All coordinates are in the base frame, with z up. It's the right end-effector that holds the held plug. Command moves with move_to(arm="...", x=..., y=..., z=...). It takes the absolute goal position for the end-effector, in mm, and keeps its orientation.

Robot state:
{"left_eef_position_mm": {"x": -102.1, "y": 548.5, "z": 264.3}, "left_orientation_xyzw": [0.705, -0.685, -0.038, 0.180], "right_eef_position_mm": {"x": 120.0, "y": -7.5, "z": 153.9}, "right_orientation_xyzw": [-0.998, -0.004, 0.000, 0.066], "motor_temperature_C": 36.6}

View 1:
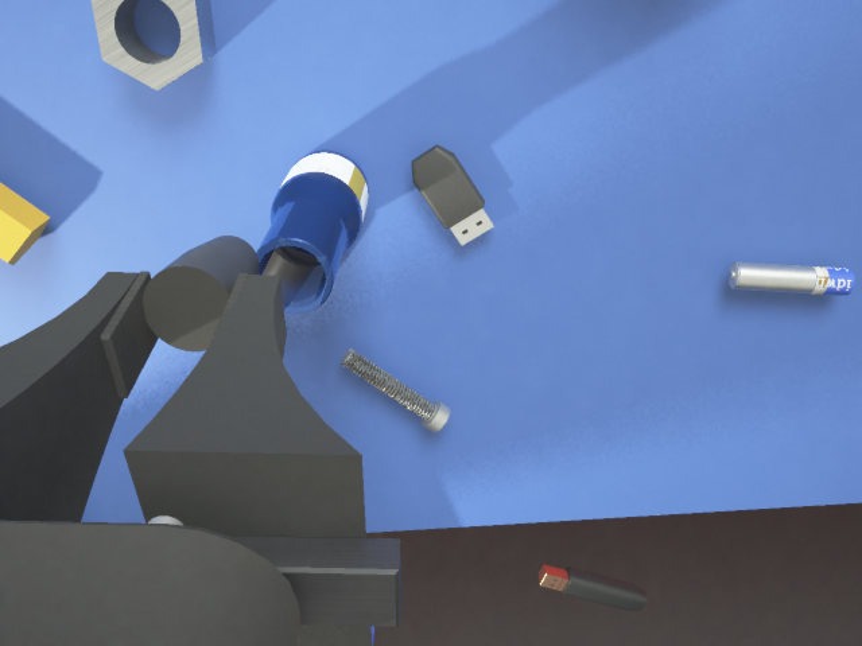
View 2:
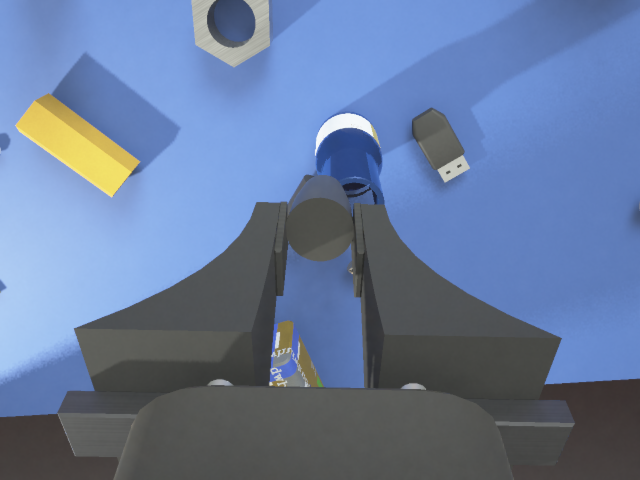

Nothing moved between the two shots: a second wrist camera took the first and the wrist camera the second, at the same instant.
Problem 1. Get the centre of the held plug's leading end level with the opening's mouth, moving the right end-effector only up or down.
move_to(arm="right", x=120.0, y=-7.5, z=137.6)
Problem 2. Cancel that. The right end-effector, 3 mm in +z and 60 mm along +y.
move_to(arm="right", x=120.0, y=52.5, z=156.9)
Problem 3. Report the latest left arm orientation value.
[0.705, -0.685, -0.038, 0.180]
